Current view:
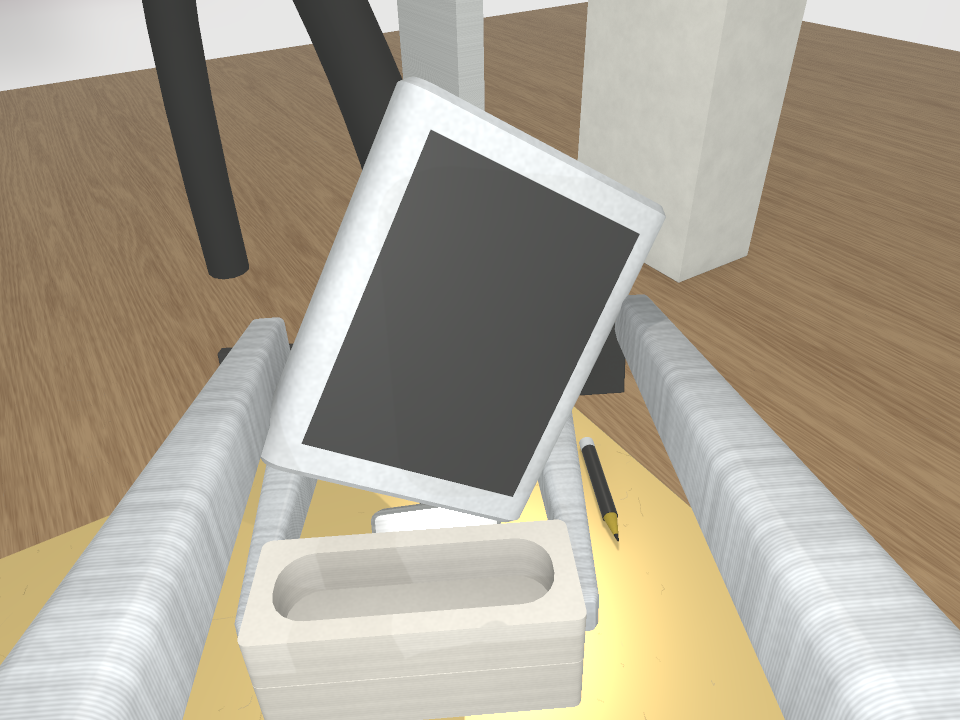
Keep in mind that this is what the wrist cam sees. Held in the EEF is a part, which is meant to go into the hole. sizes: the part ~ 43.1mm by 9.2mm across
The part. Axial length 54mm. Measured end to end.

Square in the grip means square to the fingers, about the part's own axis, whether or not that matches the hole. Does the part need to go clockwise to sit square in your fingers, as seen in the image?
Yes
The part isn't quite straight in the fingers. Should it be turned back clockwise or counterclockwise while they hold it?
It should be turned back clockwise, 19 degrees.
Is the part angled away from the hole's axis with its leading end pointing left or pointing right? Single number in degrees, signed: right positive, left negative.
-29
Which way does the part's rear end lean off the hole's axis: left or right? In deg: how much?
right, 29 degrees
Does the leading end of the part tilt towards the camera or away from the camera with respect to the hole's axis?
towards
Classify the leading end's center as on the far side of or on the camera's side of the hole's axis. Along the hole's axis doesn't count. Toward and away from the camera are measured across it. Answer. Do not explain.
camera's side
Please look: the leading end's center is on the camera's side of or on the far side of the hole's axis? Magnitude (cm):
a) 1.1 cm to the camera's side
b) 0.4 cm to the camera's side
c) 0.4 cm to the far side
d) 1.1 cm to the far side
b
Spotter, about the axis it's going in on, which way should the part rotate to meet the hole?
Clockwise
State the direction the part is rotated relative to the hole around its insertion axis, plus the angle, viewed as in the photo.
counterclockwise, 14°
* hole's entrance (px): [414, 577]
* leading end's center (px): [394, 486]
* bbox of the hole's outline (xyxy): [273, 539, 554, 620]
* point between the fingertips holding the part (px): [452, 325]
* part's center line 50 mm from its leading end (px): [533, 173]
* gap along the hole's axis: 2.5 cm
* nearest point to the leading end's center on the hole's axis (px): [400, 467]
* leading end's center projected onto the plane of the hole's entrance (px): [409, 597]
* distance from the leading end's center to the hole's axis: 0.4 cm
